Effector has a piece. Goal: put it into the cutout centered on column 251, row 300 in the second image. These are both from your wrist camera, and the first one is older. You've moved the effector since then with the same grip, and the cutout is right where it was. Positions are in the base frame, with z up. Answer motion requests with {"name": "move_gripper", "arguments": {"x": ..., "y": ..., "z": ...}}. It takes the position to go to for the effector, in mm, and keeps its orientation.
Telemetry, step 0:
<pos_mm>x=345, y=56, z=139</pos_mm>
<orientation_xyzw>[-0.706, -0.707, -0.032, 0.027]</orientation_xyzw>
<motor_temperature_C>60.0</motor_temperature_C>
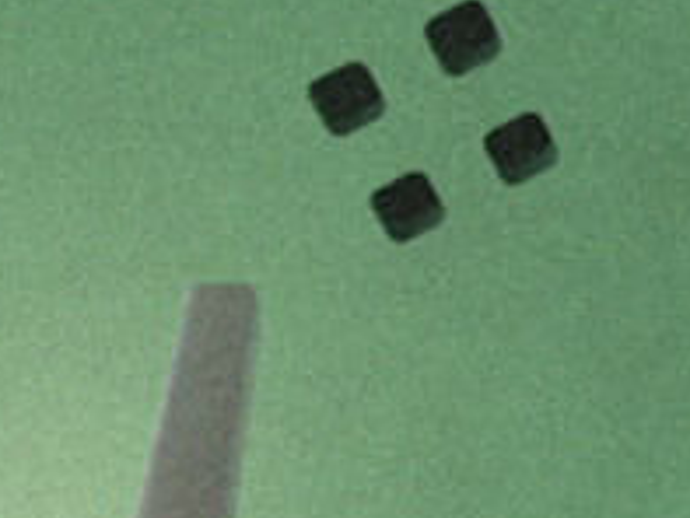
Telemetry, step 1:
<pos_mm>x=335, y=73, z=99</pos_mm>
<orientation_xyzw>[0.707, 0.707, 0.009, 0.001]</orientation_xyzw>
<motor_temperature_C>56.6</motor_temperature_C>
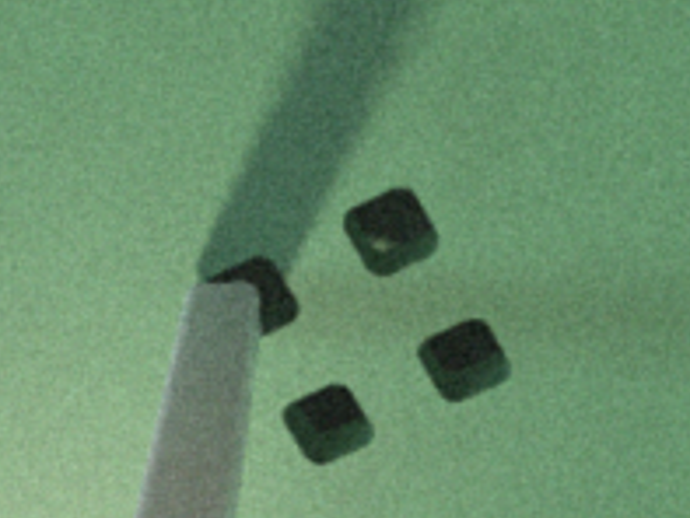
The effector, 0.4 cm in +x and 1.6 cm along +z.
{"name": "move_gripper", "arguments": {"x": 339, "y": 73, "z": 115}}

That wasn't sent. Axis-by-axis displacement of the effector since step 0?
x=-10, y=17, z=-40
